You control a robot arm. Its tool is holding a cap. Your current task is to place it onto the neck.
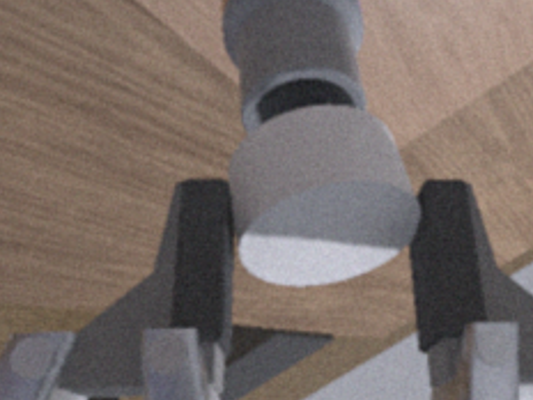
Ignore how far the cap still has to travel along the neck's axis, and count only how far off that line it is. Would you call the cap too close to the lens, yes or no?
Yes

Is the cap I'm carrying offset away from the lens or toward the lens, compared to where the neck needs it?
It's offset toward the lens.

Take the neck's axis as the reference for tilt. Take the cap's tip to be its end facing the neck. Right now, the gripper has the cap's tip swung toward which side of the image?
Left
